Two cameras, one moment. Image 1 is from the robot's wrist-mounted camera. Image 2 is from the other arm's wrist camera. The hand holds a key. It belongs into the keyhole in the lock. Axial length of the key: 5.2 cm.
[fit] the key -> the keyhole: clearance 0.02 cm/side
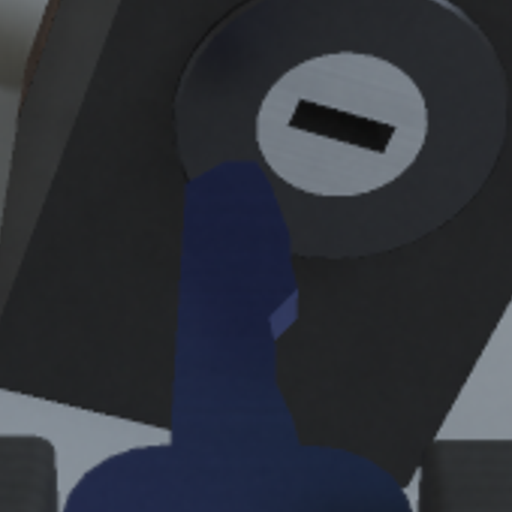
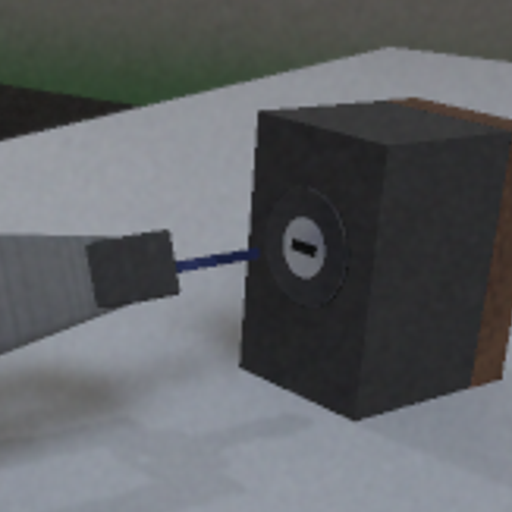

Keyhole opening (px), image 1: (342, 126)
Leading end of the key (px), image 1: (240, 175)
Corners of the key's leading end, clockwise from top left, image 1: (224, 161), (256, 161), (256, 188), (224, 188)
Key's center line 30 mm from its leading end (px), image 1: (238, 454)
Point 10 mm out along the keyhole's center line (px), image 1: (354, 195)
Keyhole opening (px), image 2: (303, 247)
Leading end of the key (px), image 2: (255, 253)
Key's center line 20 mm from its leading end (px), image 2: (190, 264)
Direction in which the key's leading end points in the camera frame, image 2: [0.79, -0.27, 0.55]
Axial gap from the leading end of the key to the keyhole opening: 7.8 mm
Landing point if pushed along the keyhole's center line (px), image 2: (279, 249)
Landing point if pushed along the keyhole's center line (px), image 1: (236, 121)

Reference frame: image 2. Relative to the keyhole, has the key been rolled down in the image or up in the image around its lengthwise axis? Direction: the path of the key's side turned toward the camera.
Up

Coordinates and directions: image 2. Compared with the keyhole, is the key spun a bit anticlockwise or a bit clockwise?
anticlockwise

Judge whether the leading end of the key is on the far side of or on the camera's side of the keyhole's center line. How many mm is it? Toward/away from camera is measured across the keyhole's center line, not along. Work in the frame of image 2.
Far side, 9.0 mm

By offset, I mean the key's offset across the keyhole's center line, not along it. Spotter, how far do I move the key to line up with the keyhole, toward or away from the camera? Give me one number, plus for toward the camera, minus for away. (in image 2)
+9.0 mm

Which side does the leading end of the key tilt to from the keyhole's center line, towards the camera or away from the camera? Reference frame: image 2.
Towards

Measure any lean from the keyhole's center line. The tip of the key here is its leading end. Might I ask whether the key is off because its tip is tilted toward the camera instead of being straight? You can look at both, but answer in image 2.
Yes

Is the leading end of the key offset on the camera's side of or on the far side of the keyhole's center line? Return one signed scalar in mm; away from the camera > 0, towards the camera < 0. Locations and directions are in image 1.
-1.8

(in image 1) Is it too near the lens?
Yes

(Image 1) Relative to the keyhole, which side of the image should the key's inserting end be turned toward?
Left

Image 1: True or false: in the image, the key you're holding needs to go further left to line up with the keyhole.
False

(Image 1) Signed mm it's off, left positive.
8.9 mm
